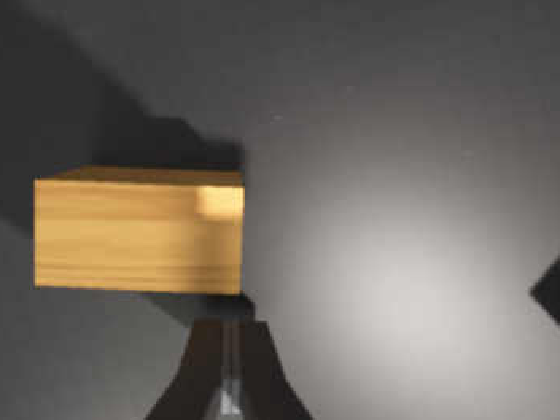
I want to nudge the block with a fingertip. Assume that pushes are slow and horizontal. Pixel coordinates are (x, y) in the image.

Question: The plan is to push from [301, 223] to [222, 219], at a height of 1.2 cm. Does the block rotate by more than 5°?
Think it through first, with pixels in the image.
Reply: In the image, it goes mostly left.
The center of mass is at [152, 220]. Projected to the push's height, it's at [156, 215].
The push's line passes through the center of mass.
Pushing left, through the center of mass, slides it with almost no turn.
Answer: No.
